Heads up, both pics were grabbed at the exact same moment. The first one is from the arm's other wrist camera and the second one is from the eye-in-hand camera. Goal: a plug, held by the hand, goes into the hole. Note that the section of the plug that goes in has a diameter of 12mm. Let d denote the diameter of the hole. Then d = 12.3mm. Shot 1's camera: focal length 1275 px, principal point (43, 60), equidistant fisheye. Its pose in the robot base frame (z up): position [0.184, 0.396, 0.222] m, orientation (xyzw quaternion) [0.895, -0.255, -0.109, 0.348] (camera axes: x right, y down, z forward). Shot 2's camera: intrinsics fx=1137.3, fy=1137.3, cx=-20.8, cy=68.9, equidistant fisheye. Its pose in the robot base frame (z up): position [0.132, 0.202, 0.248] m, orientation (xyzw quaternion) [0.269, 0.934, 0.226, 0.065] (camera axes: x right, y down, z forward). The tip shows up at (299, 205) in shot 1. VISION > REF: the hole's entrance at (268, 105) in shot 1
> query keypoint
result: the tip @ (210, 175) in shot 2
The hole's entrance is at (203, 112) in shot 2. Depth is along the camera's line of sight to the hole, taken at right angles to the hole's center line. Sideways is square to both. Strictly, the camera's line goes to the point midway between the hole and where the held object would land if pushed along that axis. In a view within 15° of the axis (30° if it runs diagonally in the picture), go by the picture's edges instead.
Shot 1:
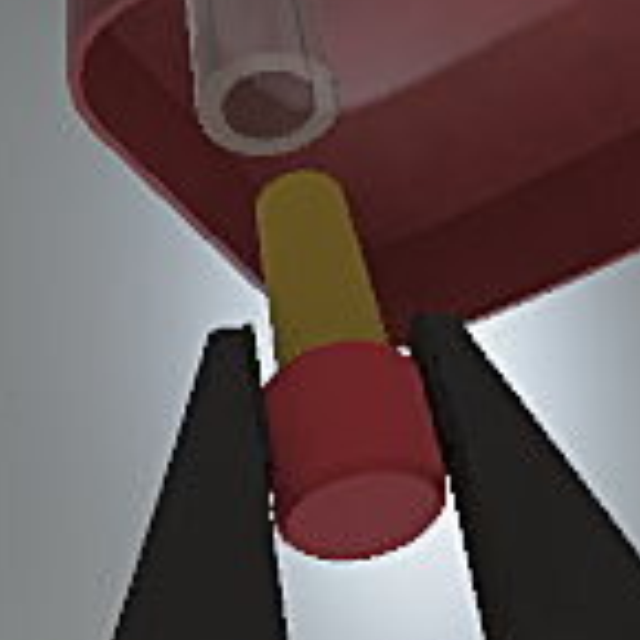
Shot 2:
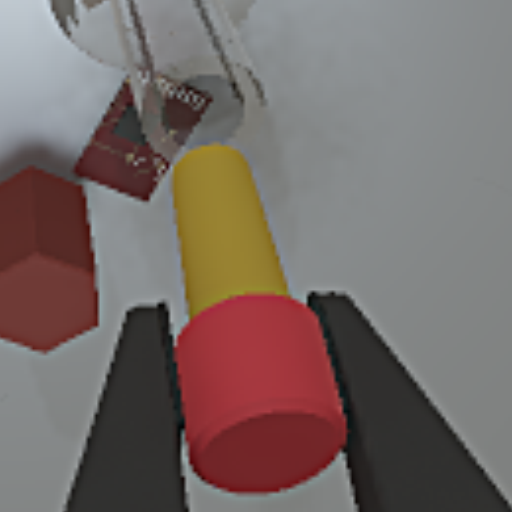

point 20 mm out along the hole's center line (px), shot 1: (286, 227)
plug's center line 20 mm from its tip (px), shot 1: (326, 329)
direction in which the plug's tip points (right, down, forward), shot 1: [0.01, -0.57, 0.82]
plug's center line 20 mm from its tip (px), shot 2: (234, 285)
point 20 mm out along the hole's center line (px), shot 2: (229, 188)
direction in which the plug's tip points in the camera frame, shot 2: [0.01, -0.57, 0.82]
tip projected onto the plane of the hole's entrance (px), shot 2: (189, 113)
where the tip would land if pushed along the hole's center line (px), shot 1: (283, 105)
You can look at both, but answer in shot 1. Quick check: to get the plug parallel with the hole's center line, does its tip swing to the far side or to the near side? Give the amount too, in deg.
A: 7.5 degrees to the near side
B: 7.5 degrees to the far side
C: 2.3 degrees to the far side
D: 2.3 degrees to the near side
A
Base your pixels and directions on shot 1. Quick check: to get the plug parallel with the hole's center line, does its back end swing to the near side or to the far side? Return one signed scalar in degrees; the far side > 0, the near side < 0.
7.5
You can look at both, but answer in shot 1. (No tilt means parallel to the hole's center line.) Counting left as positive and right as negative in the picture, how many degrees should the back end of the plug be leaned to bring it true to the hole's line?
2.3°
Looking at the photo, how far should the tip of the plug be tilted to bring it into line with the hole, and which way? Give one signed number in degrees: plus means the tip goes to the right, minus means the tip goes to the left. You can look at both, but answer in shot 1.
2.3°
